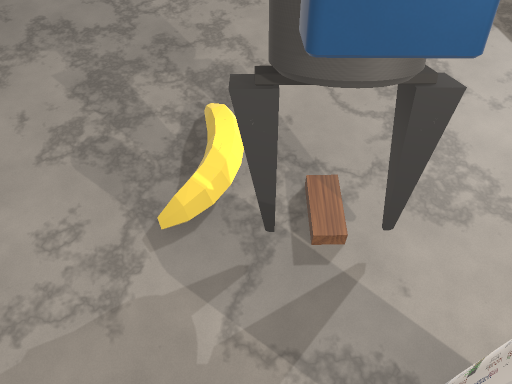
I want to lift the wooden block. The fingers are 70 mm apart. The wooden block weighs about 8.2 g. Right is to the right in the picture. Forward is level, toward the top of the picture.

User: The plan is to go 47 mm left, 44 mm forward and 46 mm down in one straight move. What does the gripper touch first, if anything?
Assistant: The table
